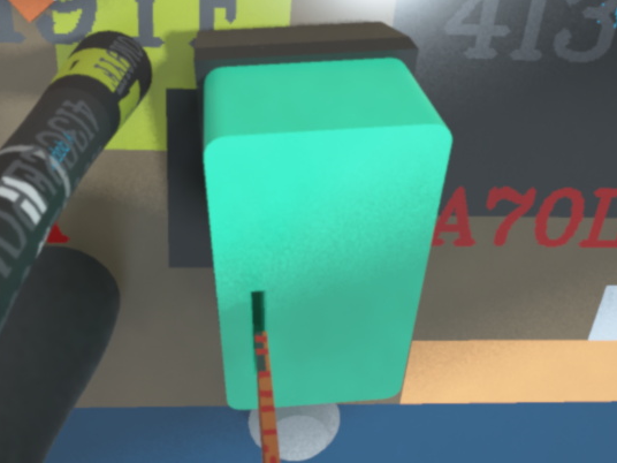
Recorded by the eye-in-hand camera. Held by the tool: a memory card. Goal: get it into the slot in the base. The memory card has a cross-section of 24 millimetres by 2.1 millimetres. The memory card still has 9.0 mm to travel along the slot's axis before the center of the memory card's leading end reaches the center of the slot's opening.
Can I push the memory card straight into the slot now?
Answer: Yes. It's lined up and straight, so slide it straight in.
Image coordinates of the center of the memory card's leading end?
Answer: (262, 373)
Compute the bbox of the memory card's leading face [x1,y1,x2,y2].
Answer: [254, 330, 268, 410]
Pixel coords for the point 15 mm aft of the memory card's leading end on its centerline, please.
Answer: (268, 449)
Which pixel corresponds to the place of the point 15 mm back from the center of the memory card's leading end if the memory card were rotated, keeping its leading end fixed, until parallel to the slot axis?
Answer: (269, 449)
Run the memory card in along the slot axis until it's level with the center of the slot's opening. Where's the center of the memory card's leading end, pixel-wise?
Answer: (258, 334)
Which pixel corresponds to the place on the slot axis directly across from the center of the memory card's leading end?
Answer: (262, 373)
